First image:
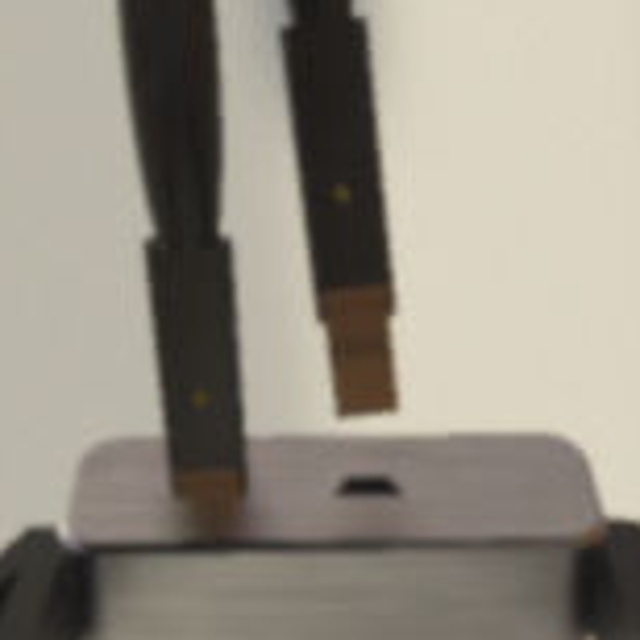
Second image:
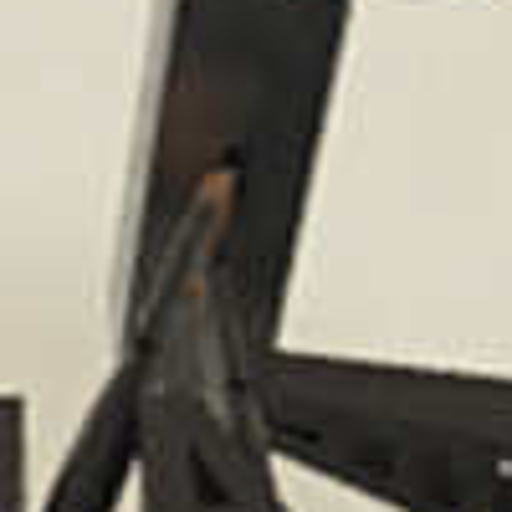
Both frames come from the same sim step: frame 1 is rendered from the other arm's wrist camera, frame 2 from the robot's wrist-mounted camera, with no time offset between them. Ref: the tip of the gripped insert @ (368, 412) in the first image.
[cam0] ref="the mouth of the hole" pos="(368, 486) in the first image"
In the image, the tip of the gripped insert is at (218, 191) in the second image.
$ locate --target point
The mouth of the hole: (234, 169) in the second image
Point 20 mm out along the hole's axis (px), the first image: (369, 298)
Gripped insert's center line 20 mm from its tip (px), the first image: (342, 196)
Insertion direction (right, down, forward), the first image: [0.00, 0.78, 0.63]
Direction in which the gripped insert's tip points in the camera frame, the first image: [0.12, 0.91, 0.40]
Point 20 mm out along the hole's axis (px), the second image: (254, 249)
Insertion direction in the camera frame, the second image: [-0.02, -0.55, 0.84]
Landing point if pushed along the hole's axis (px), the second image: (212, 166)
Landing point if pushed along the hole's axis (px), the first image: (367, 472)
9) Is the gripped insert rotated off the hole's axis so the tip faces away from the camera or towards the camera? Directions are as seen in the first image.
Towards
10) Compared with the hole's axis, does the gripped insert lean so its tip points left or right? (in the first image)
Right
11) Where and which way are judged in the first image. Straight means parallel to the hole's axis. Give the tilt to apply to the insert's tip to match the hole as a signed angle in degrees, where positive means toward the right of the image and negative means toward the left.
-7°
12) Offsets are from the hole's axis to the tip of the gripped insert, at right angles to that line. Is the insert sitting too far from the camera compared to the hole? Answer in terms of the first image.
Yes
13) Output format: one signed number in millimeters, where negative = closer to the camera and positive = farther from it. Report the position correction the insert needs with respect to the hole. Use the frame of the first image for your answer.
-2.5
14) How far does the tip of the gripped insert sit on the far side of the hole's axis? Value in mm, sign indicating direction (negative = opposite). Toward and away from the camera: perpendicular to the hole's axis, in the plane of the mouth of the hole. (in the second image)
-1.0
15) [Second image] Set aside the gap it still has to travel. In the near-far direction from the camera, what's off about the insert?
It's too near the camera.
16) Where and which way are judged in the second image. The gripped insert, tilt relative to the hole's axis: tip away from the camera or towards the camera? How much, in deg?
0 deg
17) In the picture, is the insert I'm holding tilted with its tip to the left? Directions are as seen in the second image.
No
